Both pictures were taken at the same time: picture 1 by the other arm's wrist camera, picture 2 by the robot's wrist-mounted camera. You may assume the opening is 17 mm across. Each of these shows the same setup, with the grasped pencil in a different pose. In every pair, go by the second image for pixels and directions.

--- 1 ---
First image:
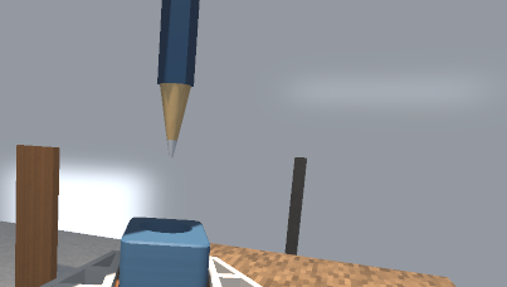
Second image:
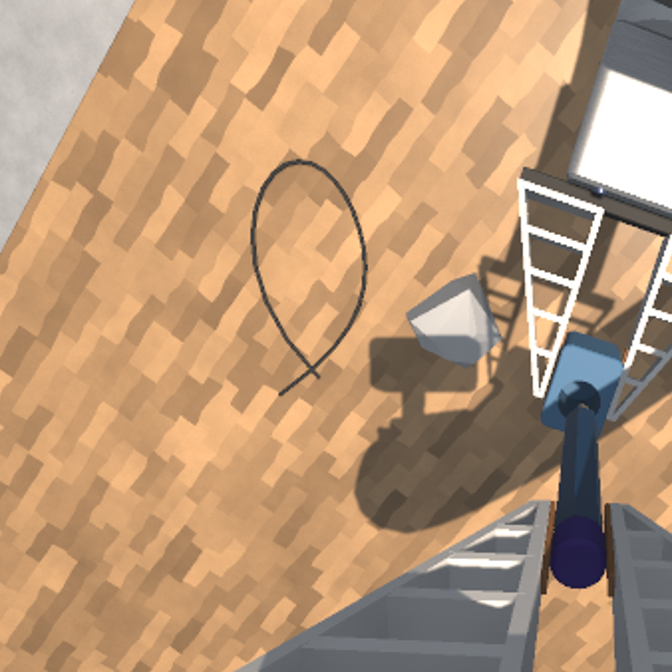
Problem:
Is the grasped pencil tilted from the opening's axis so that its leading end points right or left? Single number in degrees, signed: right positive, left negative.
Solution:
0
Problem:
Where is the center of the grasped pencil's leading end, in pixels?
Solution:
(582, 404)
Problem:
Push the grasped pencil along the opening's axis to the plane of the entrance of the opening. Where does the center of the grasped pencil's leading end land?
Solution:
(582, 389)
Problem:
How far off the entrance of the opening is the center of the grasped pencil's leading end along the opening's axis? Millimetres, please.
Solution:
22 mm

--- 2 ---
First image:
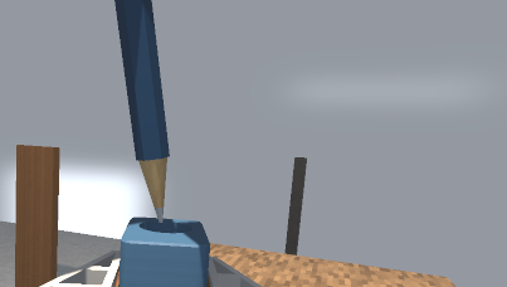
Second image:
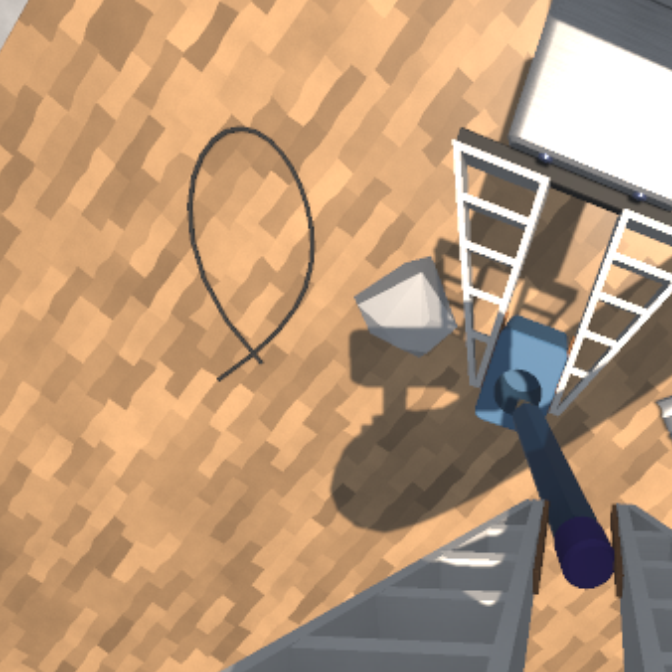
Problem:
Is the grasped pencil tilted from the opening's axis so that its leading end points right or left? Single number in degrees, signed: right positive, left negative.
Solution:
-10
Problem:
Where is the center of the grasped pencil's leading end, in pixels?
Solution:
(520, 400)
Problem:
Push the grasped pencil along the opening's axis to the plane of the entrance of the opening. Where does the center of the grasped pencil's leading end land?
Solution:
(520, 399)
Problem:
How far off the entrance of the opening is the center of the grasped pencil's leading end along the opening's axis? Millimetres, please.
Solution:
1 mm

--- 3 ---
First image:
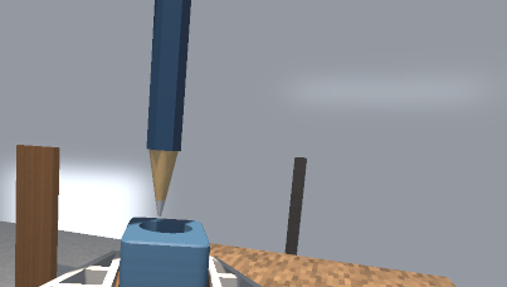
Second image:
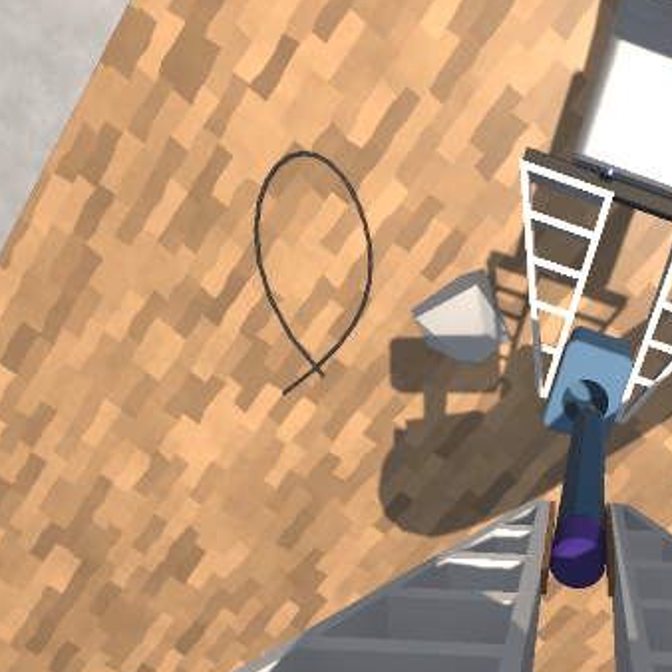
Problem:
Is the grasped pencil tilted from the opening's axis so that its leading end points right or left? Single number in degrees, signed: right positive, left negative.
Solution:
0
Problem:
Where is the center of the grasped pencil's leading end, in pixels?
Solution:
(591, 405)
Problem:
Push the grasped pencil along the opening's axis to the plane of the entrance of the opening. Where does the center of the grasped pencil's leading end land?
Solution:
(591, 403)
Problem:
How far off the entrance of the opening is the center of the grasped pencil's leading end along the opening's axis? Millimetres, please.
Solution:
3 mm
